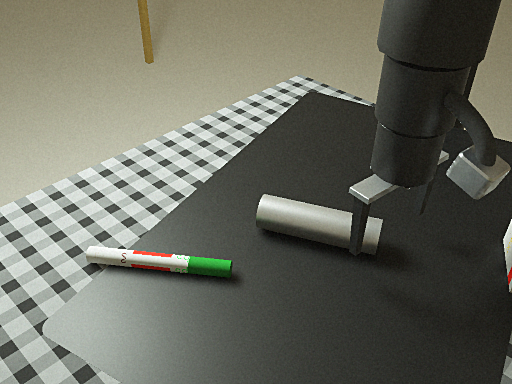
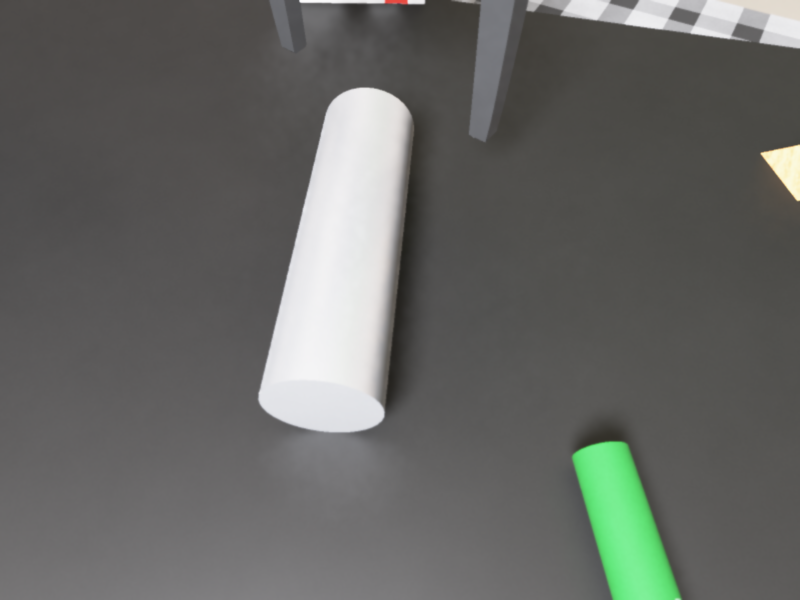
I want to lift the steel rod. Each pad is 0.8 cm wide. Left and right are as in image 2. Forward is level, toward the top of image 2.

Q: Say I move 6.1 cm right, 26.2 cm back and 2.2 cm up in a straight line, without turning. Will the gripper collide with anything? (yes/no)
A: no
